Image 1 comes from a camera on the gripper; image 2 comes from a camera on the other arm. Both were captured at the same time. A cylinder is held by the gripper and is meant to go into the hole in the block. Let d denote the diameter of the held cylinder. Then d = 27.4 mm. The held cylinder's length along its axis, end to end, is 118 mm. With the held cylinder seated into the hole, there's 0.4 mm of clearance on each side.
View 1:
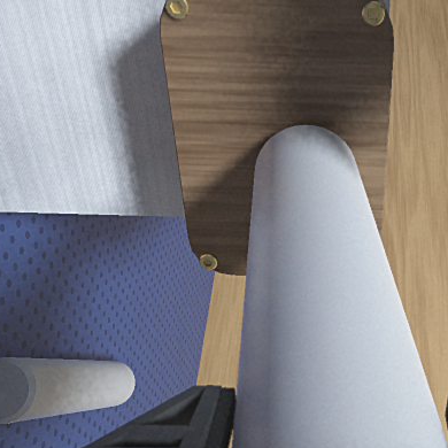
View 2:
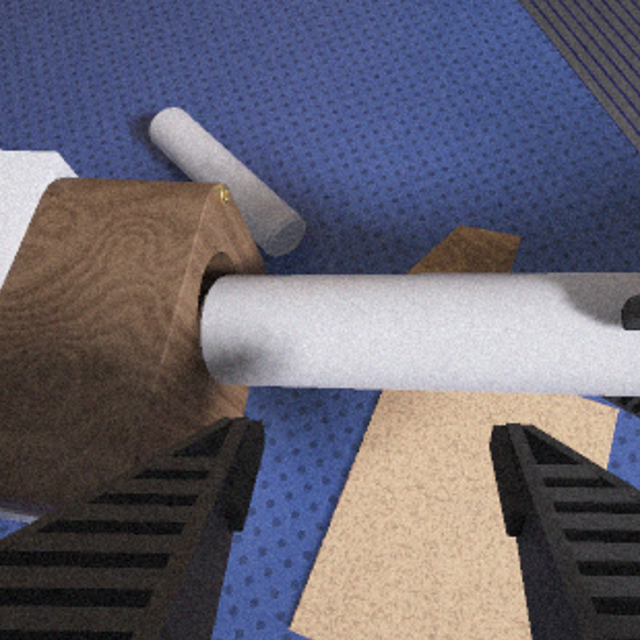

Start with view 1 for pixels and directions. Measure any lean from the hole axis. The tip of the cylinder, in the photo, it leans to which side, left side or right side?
left
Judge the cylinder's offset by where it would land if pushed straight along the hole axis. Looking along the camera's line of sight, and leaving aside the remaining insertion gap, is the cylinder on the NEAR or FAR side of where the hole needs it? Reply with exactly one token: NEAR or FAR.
NEAR
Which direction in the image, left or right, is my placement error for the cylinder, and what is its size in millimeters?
Left, 1.5 mm
